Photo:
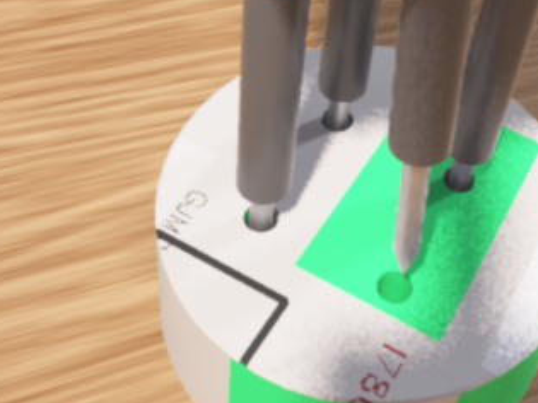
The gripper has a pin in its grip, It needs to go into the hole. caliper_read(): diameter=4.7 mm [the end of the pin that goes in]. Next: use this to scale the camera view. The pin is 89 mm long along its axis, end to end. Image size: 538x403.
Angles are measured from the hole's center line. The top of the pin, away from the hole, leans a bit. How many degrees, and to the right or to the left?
4° to the left
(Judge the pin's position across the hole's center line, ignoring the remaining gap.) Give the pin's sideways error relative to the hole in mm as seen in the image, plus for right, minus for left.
+1 mm
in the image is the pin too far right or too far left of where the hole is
too far right
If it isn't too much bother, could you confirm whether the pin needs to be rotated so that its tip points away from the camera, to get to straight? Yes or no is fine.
Yes
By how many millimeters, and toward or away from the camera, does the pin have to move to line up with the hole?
3 mm away from the camera.
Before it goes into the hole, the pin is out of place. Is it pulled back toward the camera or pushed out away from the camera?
Pulled back
